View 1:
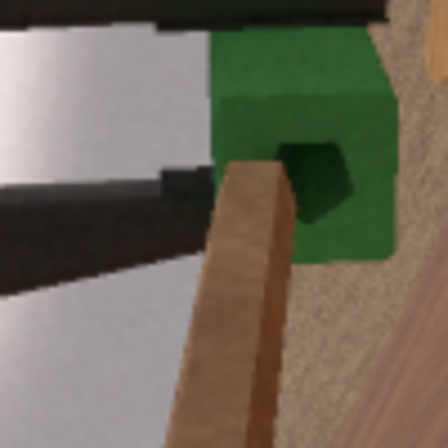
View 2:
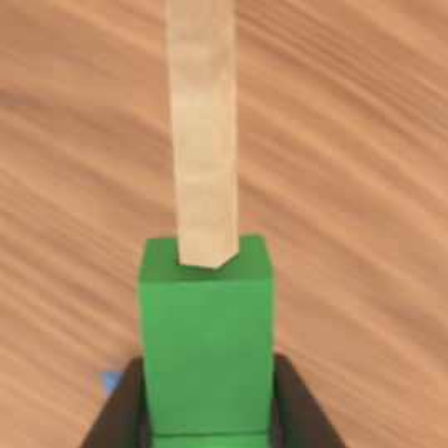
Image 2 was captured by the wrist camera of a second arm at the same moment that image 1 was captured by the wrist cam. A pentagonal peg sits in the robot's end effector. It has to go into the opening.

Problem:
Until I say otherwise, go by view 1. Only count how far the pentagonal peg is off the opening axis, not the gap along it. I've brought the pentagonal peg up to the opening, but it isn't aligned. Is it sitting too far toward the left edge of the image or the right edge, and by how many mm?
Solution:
The left edge, 4.7 mm

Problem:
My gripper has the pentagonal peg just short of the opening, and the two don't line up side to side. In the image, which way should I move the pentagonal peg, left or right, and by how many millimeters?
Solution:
Right, 4.7 mm

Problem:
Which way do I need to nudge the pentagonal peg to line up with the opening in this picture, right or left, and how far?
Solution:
Right, 4.7 mm

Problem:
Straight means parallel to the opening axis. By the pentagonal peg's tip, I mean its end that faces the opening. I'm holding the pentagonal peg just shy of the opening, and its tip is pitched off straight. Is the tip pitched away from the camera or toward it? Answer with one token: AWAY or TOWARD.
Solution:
AWAY

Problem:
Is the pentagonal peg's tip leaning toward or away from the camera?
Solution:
It's leaning away from the camera.

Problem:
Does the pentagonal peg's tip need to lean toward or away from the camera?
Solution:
It needs to lean toward the camera.

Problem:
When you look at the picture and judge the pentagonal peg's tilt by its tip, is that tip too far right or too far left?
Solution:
The tip is too far right.
